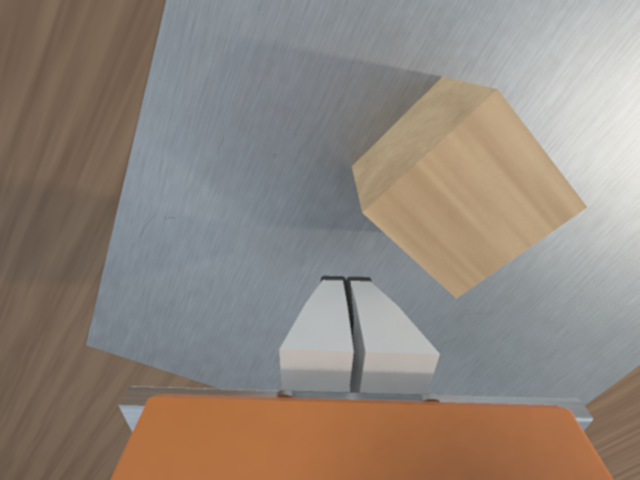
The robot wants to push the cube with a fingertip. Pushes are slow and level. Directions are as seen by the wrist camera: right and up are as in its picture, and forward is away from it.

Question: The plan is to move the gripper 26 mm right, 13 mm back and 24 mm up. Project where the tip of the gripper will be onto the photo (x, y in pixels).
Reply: (424, 226)

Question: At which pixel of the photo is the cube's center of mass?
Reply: (449, 183)

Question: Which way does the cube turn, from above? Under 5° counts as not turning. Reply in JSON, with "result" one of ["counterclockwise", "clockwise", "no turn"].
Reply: {"result": "no turn"}
